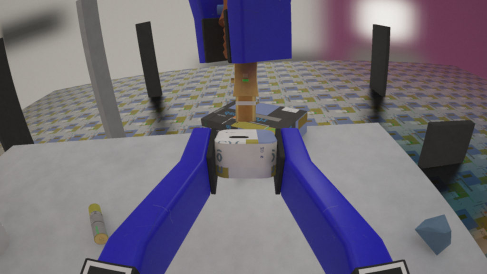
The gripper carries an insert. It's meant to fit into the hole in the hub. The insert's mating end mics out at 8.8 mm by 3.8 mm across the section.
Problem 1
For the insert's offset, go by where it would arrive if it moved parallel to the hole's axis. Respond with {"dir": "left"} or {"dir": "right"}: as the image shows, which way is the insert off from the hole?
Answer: {"dir": "right"}
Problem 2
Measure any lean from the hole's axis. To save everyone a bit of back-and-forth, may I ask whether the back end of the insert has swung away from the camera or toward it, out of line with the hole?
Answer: Away
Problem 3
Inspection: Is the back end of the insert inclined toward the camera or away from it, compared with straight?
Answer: The back end is inclined 6° away from the camera.
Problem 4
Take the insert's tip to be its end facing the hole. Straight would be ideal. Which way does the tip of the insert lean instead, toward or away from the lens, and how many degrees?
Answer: Toward the lens, 6°
